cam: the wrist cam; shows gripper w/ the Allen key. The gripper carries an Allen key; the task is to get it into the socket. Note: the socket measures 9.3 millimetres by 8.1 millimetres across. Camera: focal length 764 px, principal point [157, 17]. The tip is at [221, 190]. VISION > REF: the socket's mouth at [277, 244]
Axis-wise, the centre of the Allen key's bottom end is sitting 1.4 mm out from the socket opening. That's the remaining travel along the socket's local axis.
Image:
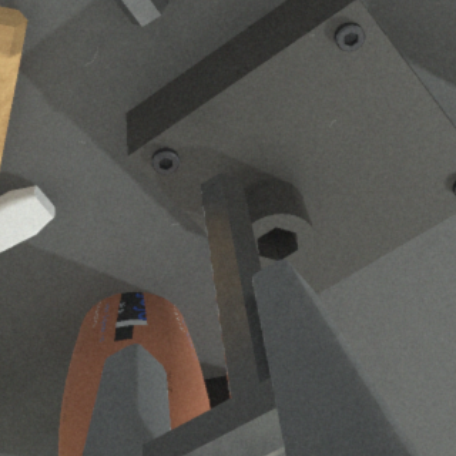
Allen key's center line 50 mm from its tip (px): [265, 428]
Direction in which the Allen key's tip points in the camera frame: [-0.04, -0.42, 0.91]
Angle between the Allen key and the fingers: 0°
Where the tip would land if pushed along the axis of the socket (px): [220, 185]
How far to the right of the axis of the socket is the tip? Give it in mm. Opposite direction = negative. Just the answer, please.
-8.2
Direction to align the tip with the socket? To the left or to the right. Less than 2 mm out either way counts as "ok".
Right
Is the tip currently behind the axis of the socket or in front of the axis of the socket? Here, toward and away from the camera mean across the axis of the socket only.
In front
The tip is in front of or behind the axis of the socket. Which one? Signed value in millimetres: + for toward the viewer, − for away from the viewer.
17.9
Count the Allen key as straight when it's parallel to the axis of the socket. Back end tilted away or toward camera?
toward
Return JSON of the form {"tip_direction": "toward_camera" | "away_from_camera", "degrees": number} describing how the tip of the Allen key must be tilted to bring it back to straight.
{"tip_direction": "toward_camera", "degrees": 2}
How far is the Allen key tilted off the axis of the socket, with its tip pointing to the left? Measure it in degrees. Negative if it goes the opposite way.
0
